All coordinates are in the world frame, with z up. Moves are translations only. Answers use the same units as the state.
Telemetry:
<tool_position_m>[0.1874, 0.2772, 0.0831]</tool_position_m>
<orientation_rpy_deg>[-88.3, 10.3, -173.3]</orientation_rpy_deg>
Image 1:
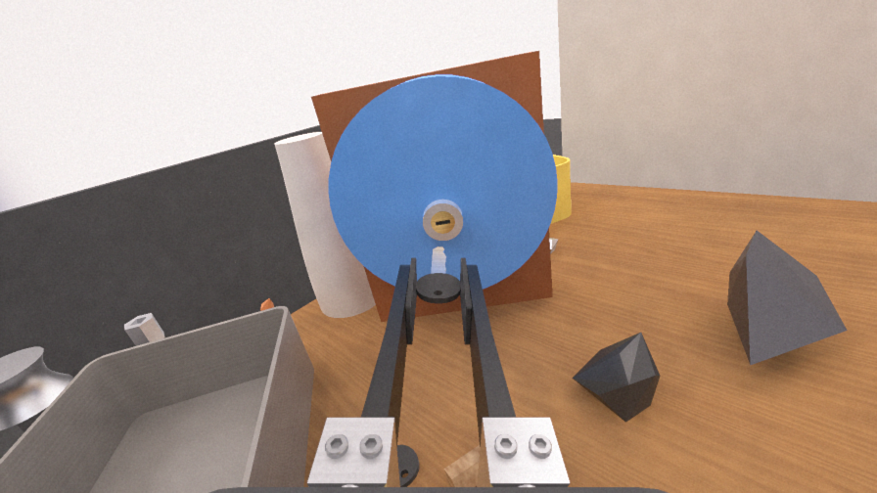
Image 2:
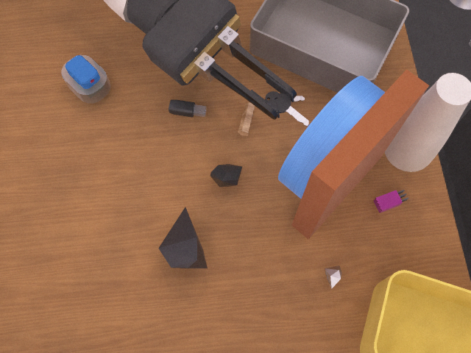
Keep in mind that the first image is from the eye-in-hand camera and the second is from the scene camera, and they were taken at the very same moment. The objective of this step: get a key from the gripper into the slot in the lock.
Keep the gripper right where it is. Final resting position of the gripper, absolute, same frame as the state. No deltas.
[0.1874, 0.2772, 0.0831]
